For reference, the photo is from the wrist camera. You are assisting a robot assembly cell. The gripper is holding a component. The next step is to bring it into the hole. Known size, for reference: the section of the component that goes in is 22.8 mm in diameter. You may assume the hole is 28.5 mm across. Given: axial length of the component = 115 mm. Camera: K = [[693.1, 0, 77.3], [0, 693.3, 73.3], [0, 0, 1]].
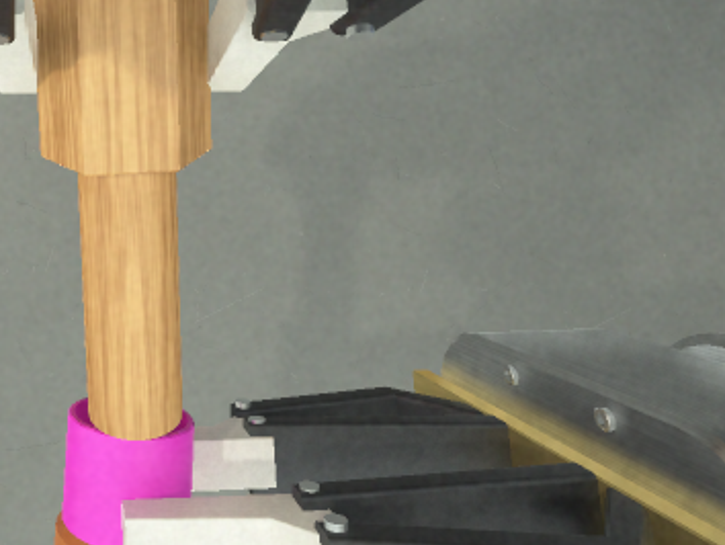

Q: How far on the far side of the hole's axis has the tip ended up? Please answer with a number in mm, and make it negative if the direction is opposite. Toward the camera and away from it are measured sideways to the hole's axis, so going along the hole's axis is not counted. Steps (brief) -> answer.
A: Tip at [135, 409], hole at [130, 414]
Gap along the axis ≈ 3.4 mm
Pushed straight in, it lands at [134, 424]
Its miss has a component of 10.0 px to the near side
Scale that way ≈ 1.41 px/mm
Offset = 10.0 / 1.41 = 7.1 mm
So: -7.1

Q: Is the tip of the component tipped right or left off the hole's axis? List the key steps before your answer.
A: Tip at [135, 409]
50 mm back along its center line: [128, 211]
If it were straight, that would be at [145, 200]
The difference has a component of 15.9 px left
At about 4.14 px/mm, that's 15.9 / 4.14 = 3.8 mm
Its tail end leans asin(3.8 / 50) = 4° that way, so its tip points right
So: Right

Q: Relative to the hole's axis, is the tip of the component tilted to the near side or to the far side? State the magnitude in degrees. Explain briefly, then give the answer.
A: If it were straight, the component would be seen about 72° from end-on
It's seen about 56° from end-on
Its tail end leans 72 - 56 = 16° to the near side, so its tip points to the far side
So: Far side, 16 degrees

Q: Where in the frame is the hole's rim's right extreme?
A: [187, 419]

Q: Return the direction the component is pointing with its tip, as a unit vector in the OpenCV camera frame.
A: [0.04, 0.99, 0.13]

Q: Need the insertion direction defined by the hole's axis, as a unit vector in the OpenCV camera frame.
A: [-0.06, 0.99, -0.14]
